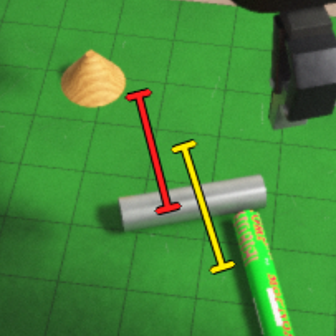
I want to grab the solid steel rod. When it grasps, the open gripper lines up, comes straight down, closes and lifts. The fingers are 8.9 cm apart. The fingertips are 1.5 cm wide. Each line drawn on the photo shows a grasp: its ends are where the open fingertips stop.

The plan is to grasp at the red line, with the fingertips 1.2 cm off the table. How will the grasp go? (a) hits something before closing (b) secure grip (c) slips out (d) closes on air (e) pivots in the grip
a
